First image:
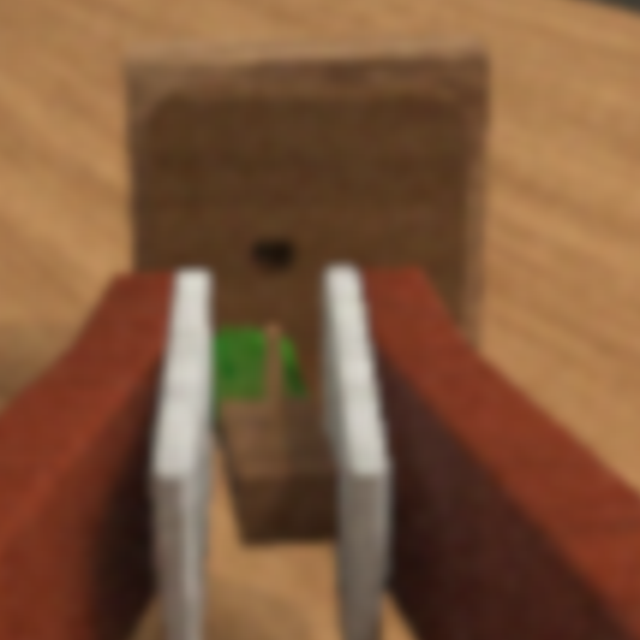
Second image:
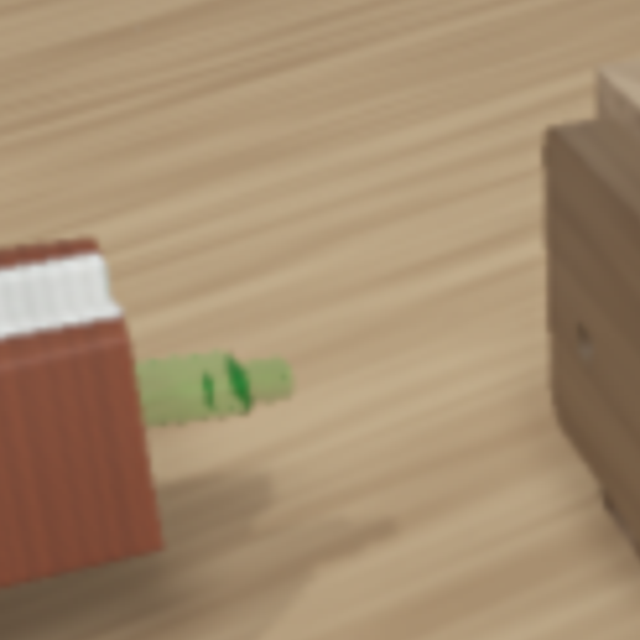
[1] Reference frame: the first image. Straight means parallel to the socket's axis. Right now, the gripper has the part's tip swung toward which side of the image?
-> Left
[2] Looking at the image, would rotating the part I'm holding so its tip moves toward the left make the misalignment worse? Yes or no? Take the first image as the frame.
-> Yes
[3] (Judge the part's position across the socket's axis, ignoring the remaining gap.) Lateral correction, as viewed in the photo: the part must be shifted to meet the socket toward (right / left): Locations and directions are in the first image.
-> Right
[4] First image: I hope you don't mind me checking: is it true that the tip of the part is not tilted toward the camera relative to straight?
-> Yes
